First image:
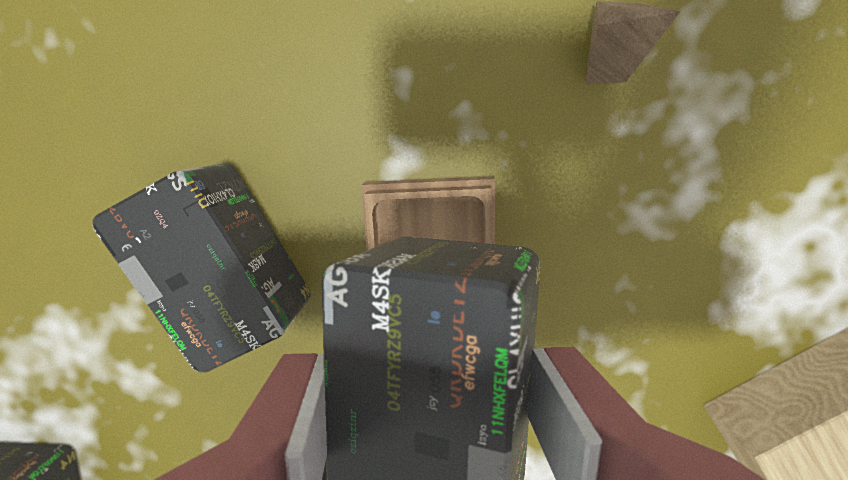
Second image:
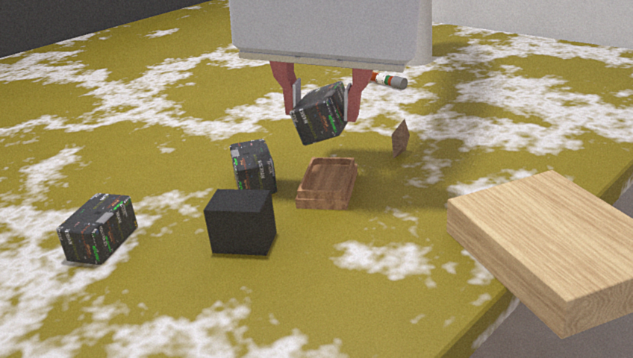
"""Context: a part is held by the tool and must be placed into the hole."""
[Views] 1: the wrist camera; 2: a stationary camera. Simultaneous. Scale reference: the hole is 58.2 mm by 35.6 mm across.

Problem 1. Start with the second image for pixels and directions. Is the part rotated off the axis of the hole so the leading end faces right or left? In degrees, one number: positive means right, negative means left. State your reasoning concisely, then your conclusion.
Leading end at (329,128)
30 mm back along its center line: (316,96)
If it were straight, that would be at (327,95)
The difference has a component of 10.8 px left
At about 1.22 px/mm, that's 10.8 / 1.22 = 8.9 mm
Its tail end leans asin(8.9 / 30) = 17° that way, so its leading end points right
=> 17

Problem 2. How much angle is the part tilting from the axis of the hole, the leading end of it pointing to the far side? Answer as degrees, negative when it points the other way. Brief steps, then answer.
If it were straight, the part would be seen about 66° from end-on
It's seen about 75° from end-on
Its tail end leans 75 - 66 = 9° to the far side, so its leading end points to the near side
=> -9

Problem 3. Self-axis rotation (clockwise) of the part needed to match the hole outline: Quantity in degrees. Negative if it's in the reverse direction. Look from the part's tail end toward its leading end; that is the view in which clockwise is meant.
-3

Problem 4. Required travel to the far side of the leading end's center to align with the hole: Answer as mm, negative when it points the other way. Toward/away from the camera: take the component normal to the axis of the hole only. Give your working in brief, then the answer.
The second image: leading end at (329,128), hole at (326,173)
The first image: leading end at (458,360), hole at (431,285)
Let g be the gap along the axis, d the offset away from the second image's camera, and s the offset to the right in the second image
s ≈ 5.7 mm
In the second image it looks 37.1 mm out along the axis: 0.88 g + 0.47 d = 37.1
In the first image it looks 17.1 mm out along the axis: 0.34 g - 0.9 d - 0.27 s = 17.1
Solving: g = 44.3 mm, d = -4.0 mm
=> 4.0

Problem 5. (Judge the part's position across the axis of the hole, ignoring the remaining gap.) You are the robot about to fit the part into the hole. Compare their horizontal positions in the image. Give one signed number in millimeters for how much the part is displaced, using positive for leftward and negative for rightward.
-5.7 mm

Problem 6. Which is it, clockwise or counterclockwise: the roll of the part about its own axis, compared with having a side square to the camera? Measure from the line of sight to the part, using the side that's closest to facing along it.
clockwise
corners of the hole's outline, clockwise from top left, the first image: (370,200), (484,195), (487,362), (384,366)
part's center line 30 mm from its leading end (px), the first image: (409,434)
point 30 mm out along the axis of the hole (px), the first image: (430,324)
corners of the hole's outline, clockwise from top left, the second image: (313,158), (351,158), (341,190), (300,189)
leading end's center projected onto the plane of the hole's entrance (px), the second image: (333,175)
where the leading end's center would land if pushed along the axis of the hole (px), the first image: (451,291)

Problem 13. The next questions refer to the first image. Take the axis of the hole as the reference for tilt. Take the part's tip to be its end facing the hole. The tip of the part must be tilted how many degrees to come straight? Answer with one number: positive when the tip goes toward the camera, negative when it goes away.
+5°

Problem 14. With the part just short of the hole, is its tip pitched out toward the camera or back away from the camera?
Back away from the camera

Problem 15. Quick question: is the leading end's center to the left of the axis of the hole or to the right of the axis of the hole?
right

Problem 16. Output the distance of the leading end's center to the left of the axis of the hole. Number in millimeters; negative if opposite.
-6.4
